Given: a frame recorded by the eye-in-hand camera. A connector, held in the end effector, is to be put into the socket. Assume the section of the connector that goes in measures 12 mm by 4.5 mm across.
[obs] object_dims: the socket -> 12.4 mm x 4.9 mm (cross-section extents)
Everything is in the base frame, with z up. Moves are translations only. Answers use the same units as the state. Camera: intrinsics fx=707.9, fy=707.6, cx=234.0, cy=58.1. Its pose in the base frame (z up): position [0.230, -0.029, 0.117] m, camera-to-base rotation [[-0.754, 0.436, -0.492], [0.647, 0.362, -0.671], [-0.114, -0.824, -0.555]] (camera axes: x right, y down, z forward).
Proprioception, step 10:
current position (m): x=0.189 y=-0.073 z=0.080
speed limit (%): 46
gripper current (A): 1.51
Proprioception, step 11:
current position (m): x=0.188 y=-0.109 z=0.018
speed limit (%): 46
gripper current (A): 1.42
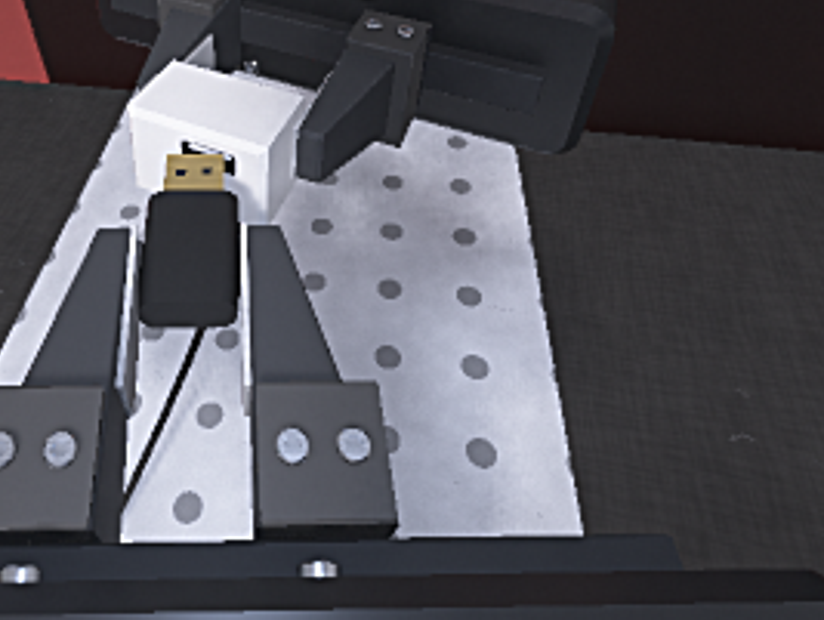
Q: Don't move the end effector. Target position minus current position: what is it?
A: x=0.000 y=0.000 z=0.000

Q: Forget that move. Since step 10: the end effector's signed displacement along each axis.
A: x=-0.001 y=-0.036 z=-0.062

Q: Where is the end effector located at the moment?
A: x=0.188 y=-0.109 z=0.018

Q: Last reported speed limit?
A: 46%
